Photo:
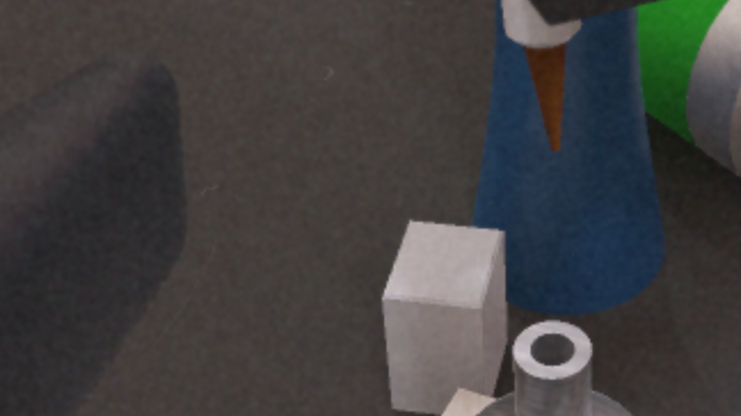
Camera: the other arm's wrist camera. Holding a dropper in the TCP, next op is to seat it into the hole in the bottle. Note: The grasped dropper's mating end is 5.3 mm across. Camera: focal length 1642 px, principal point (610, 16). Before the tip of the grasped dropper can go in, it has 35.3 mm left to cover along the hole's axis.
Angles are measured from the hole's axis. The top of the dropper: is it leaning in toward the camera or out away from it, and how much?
Out away from the camera, 9 degrees
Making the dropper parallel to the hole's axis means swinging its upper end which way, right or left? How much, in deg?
5 deg right
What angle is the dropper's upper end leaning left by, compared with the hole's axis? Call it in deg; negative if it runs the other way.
5
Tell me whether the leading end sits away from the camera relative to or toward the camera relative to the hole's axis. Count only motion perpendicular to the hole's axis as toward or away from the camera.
Toward
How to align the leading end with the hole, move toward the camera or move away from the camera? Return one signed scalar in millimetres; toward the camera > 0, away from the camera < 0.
-1.6
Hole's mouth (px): (552, 349)
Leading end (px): (555, 148)
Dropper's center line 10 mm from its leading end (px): (548, 74)
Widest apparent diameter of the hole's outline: 45 px
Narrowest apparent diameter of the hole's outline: 33 px
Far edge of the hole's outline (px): (552, 333)
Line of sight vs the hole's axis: 44 deg
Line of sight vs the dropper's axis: 60 deg
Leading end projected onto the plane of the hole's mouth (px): (557, 358)
